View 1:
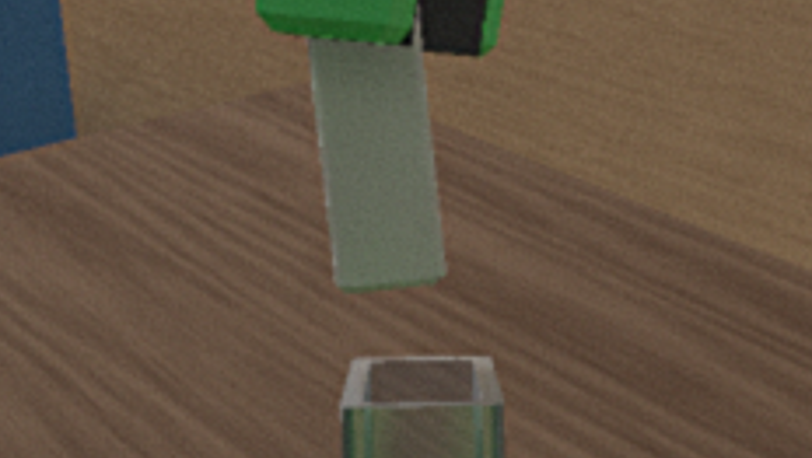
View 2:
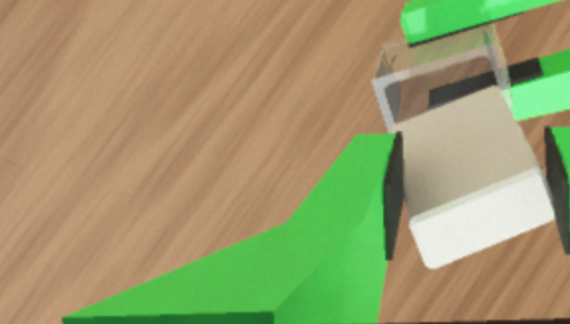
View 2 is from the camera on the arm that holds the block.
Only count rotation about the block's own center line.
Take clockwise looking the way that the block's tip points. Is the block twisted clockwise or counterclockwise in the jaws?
counterclockwise
